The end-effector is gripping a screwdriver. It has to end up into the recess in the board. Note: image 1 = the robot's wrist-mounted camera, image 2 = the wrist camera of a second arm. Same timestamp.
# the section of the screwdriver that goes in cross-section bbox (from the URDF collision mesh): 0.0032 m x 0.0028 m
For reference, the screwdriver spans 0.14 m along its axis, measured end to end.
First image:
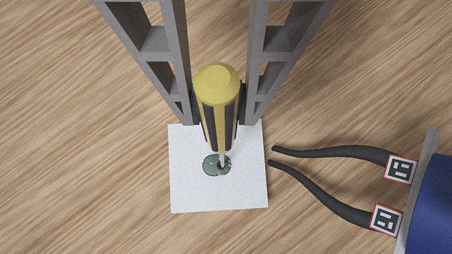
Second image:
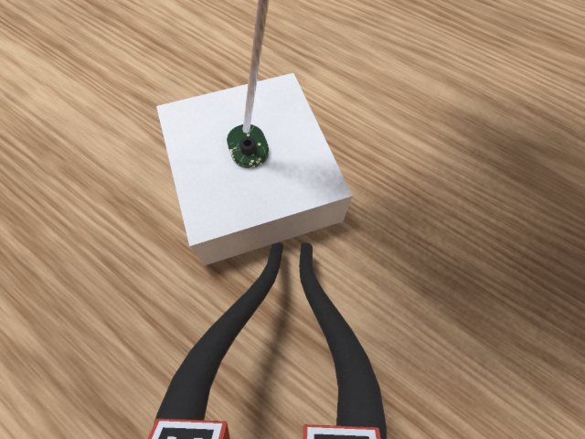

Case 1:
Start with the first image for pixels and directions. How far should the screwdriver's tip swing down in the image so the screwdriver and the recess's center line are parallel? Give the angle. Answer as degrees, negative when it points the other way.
-12
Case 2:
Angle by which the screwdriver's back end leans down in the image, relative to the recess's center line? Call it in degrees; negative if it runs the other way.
-12
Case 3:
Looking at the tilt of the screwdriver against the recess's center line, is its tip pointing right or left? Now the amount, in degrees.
0 degrees
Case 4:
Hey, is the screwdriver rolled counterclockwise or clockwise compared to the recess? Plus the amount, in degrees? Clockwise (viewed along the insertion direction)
Hard to tell from this view: somewhere between 21 degrees clockwise and 21 degrees counterclockwise. I'd look again from closer, or from another side.
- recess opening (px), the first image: (220, 165)
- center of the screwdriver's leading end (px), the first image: (222, 165)
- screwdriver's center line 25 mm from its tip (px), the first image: (222, 159)
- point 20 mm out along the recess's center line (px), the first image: (220, 166)
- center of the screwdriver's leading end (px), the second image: (246, 130)
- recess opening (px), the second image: (247, 142)
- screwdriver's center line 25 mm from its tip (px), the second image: (252, 85)
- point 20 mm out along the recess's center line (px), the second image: (242, 112)
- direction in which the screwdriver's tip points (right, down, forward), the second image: [-0.21, 0.45, 0.87]
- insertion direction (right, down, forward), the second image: [-0.01, 0.41, 0.91]
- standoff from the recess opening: 10 mm
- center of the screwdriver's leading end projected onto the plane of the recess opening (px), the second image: (248, 145)
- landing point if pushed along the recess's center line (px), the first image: (222, 165)
